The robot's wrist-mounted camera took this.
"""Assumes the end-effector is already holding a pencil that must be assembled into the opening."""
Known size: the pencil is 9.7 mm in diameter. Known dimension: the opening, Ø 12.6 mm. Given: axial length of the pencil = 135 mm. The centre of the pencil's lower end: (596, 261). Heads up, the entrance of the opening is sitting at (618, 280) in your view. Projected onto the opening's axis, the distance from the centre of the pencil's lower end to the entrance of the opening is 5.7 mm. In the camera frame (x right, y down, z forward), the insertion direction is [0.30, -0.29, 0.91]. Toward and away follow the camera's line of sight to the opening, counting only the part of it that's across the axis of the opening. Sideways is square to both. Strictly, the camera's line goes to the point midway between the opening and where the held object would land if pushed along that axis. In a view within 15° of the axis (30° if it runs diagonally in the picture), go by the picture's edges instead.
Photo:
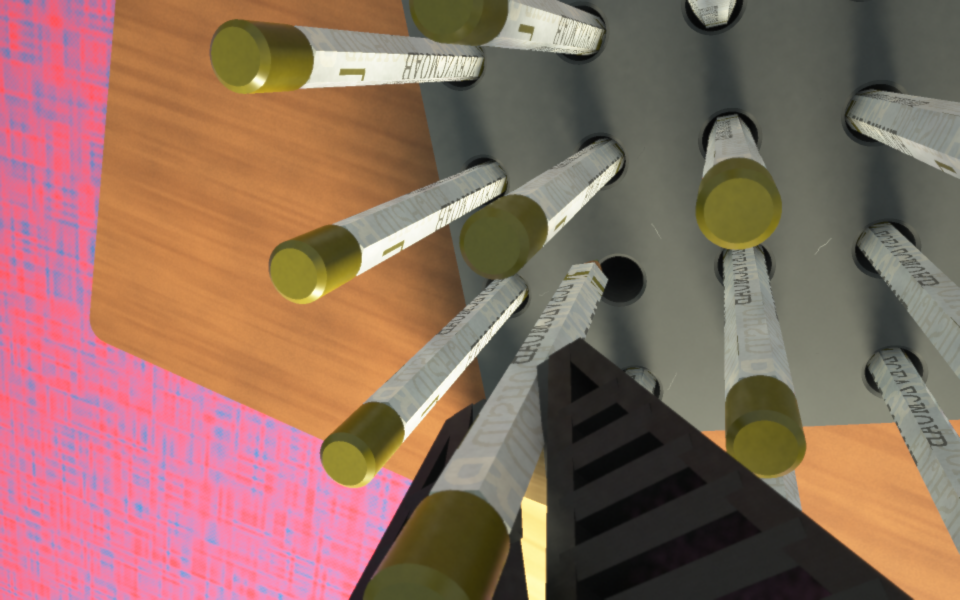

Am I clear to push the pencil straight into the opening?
No. Swing the pencil's back end 3 degrees further from the camera, pivoting on its leading end. Shift the pencil 7.2 mm to the right and 3.4 mm further from the camera. Then slide it straight in.
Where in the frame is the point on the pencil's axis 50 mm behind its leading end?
(568, 317)
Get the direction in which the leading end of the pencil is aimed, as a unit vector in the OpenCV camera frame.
[0.25, -0.26, 0.93]
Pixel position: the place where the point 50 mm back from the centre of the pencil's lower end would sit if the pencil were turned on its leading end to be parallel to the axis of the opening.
(555, 325)
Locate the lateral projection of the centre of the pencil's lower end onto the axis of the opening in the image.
(615, 286)
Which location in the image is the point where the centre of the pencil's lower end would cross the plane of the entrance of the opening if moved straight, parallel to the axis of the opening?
(599, 256)
